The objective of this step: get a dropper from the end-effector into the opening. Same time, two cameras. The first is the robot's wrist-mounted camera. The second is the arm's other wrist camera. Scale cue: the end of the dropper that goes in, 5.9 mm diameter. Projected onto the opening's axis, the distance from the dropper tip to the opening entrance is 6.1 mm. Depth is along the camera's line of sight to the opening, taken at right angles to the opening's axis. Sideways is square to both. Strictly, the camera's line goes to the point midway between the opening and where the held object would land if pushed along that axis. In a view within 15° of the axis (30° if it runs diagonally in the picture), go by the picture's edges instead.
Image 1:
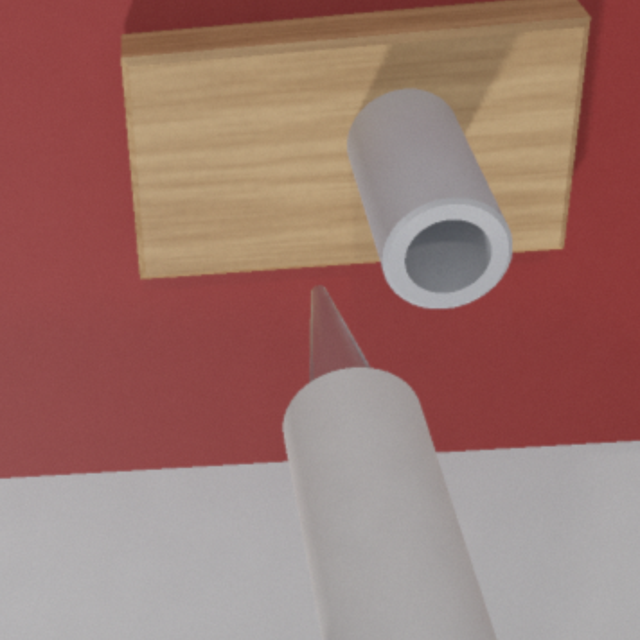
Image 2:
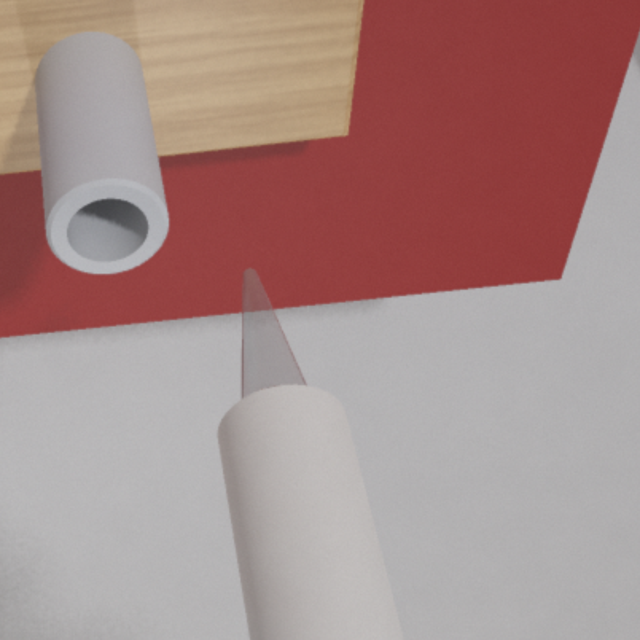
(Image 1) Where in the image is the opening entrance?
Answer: (448, 256)
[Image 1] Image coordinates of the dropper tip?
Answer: (318, 291)
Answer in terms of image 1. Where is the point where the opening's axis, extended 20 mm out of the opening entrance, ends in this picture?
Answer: (501, 393)
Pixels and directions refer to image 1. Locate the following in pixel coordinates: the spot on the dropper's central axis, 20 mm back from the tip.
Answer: (357, 443)
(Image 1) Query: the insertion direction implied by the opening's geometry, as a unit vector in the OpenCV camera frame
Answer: [0.04, -0.57, 0.82]
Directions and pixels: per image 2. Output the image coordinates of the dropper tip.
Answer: (249, 273)
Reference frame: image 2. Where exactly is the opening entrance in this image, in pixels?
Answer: (107, 231)
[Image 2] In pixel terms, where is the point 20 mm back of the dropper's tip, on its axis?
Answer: (286, 451)
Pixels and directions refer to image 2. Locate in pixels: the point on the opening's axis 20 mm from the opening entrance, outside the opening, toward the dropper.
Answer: (128, 398)
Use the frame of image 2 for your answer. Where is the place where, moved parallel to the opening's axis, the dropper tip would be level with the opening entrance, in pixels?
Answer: (238, 227)
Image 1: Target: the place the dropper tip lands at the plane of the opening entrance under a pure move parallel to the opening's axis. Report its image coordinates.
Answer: (310, 254)
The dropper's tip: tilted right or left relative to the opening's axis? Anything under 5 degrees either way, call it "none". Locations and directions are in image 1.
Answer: none
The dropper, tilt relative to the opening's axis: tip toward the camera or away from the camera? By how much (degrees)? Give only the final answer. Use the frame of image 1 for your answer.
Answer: toward, 1 degree
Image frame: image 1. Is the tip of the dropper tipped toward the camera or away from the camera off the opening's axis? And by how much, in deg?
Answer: toward, 1 degree
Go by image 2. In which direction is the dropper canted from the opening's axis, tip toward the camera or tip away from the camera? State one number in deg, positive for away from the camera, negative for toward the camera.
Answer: 1
